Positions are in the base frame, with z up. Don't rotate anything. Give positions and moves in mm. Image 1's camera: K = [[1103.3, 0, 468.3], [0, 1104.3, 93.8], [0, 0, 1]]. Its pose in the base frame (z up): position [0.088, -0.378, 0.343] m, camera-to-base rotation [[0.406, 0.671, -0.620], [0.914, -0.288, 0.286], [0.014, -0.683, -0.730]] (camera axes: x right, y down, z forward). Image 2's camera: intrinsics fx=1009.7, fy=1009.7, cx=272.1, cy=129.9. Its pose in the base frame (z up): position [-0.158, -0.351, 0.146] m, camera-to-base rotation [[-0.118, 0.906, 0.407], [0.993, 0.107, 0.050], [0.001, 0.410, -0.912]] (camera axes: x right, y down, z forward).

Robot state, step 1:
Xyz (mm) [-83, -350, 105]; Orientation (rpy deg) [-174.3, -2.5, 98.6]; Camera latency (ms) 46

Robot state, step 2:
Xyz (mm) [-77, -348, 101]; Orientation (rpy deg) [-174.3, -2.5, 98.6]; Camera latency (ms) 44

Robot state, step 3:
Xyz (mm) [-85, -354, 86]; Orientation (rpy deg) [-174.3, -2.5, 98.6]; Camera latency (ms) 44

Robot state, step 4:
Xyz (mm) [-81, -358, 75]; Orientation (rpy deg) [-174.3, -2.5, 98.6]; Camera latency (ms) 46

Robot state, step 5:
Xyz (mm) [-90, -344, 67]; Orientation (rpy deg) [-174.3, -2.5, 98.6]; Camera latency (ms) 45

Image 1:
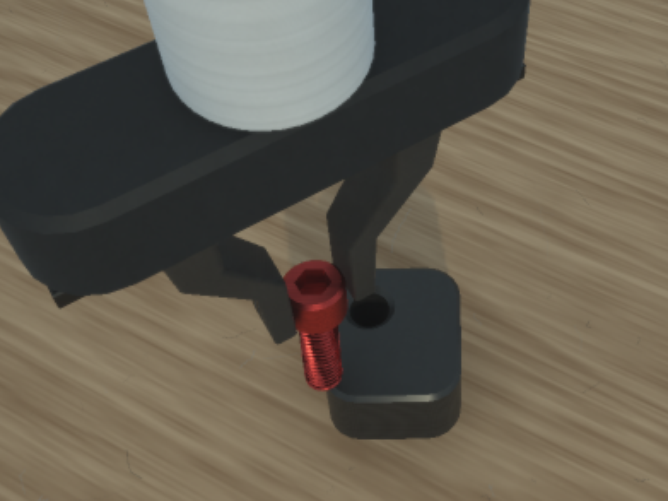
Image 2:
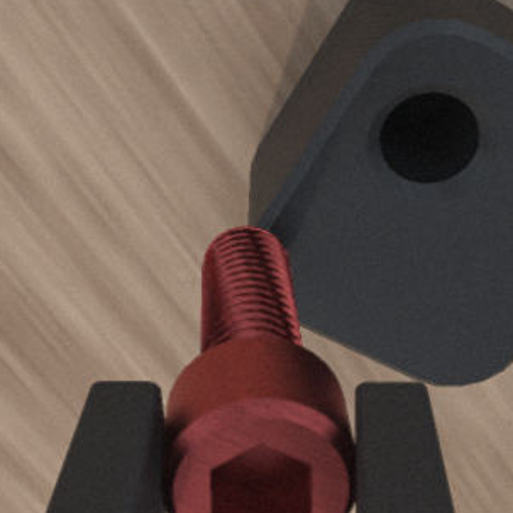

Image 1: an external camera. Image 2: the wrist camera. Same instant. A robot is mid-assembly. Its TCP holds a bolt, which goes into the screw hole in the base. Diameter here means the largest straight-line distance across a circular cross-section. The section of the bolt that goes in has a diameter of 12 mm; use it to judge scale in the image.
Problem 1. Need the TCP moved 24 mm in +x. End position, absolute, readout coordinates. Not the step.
[-66, -344, 67]

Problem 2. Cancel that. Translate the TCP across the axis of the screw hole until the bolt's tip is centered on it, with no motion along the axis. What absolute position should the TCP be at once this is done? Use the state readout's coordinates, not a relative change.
[-109, -322, 67]

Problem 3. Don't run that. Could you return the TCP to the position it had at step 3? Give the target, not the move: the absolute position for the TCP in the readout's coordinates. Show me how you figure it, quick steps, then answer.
Now at [-90, -344, 67]
Move by [5, -10, 19]
x: -90 + 5 = -85
y: -344 - 10 = -354
z: 67 + 19 = 86
Answer: [-85, -354, 86]
